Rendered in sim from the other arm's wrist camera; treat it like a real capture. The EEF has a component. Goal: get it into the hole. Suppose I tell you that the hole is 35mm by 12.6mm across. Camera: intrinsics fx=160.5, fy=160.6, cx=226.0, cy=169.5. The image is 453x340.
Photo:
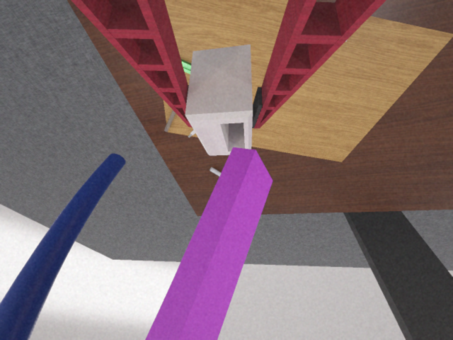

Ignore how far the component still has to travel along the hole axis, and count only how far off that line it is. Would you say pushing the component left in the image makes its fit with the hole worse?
No
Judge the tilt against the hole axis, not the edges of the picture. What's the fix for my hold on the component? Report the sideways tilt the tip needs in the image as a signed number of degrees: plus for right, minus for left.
-22°
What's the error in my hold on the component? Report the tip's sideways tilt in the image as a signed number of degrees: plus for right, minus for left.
22°
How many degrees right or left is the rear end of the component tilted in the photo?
22° left.
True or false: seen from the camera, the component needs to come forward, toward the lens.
False
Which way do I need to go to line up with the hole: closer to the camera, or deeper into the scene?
Deeper into the scene.
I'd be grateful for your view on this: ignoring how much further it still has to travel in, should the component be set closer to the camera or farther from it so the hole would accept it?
farther
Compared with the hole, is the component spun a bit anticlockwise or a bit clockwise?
anticlockwise
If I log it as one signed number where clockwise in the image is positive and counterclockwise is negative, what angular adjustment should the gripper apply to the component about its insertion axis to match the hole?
21°
